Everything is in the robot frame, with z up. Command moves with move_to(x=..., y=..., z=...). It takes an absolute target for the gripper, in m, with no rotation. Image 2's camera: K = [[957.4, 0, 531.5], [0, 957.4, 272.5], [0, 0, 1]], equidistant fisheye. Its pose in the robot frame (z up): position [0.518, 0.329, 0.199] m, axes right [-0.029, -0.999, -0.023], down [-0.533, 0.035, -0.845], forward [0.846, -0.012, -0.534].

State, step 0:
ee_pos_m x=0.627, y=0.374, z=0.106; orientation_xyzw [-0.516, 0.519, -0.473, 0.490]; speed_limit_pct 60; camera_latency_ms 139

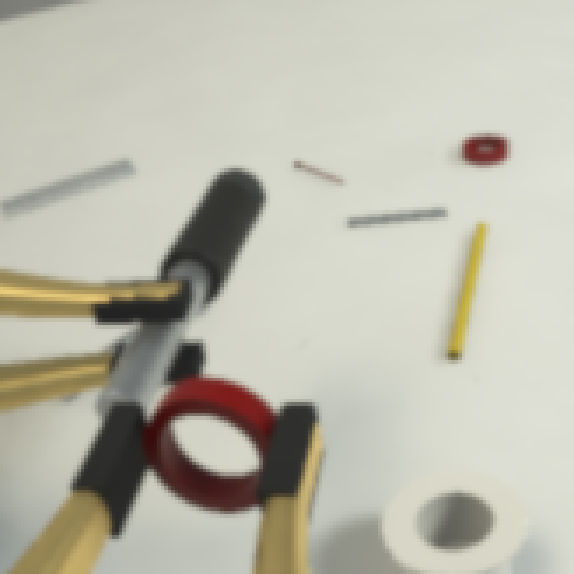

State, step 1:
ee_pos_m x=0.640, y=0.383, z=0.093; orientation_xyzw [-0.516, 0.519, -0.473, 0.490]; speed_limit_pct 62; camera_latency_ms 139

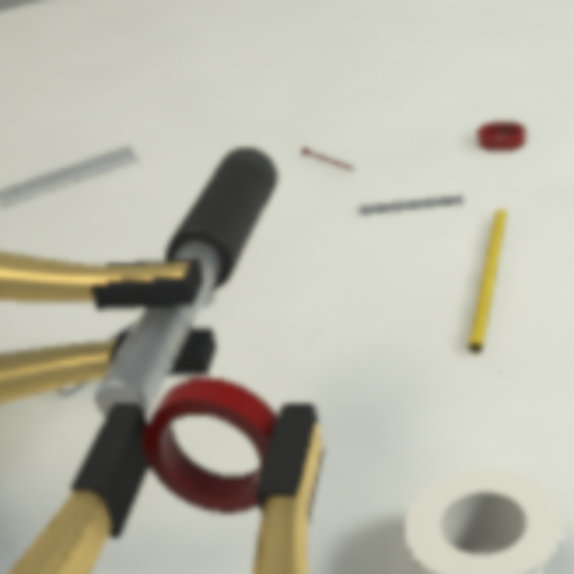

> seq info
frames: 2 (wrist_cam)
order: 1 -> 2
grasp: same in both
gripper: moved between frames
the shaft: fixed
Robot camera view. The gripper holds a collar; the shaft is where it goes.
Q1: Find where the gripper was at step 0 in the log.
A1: x=0.627, y=0.374, z=0.106
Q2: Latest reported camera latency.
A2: 139 ms
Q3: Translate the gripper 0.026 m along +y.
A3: move_to(x=0.640, y=0.409, z=0.093)
